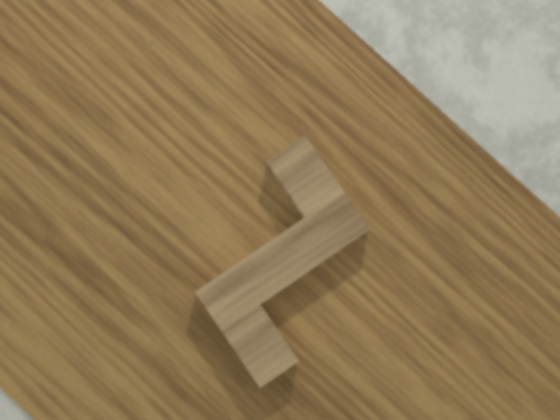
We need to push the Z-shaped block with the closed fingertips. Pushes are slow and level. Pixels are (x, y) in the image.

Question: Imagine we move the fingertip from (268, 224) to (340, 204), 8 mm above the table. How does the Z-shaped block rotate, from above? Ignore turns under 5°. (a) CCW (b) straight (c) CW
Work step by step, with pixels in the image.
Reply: In the image, it goes mostly right.
The center of mass is at (282, 261).
The push's line passes above the center of mass.
Pushing right, above the center of mass, turns it clockwise.
Answer: c
